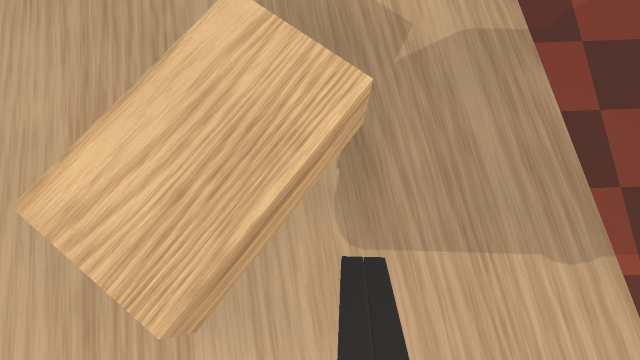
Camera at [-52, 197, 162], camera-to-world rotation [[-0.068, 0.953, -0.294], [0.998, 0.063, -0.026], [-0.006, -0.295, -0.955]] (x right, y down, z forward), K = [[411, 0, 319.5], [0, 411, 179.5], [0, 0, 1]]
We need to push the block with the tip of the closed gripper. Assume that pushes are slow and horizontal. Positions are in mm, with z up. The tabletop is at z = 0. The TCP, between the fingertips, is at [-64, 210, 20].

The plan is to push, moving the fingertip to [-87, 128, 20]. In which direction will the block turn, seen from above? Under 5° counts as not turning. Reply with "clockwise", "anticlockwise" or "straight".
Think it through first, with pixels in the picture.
The push goes from [362, 270] to [136, 191].
In the picture, it goes mostly left.
The center of mass is at [214, 158].
The push's line passes below the center of mass.
Pushing left, below the center of mass, turns it clockwise.
Answer: clockwise
